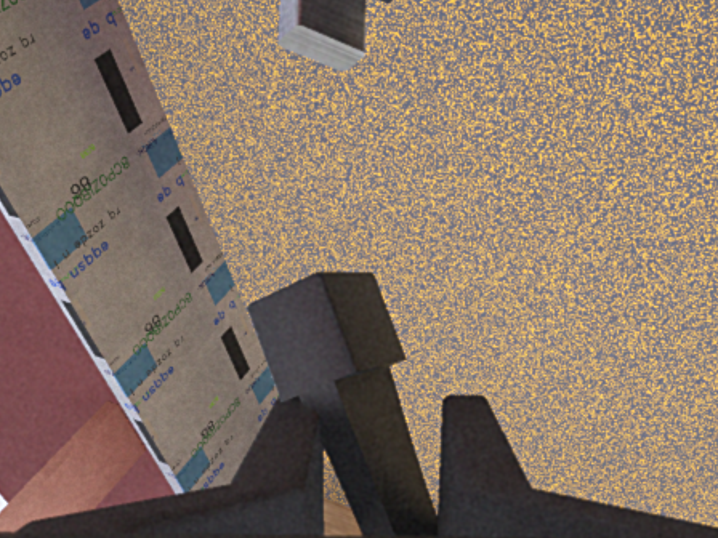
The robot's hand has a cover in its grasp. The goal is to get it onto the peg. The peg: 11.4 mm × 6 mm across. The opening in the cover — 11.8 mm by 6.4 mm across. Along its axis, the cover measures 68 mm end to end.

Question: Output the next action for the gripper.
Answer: Swing the cover's tail end 22.5 degrees left and 6.8 degrees toward the camera, pivoting on its leading end. Turn it 27.8 degrees counterclockwise, as seen from its tail end. Move the cover 7.6 mm toward the camera. Then guide it straight on.
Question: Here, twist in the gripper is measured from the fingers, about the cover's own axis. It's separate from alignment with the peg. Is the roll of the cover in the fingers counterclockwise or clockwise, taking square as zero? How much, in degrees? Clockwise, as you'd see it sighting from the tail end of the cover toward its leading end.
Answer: 25.4 degrees counterclockwise
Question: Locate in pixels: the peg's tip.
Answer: (321,49)
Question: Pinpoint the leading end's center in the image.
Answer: (312,288)
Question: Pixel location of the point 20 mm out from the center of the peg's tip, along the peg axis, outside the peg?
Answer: (316,180)
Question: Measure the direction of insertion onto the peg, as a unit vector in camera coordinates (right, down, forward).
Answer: [0.01, -0.97, 0.25]
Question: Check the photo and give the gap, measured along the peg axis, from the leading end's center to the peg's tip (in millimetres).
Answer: 32.8
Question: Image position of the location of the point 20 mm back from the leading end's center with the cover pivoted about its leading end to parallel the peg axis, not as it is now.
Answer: (306,431)
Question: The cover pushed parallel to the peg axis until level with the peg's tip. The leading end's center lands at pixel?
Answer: (320,78)
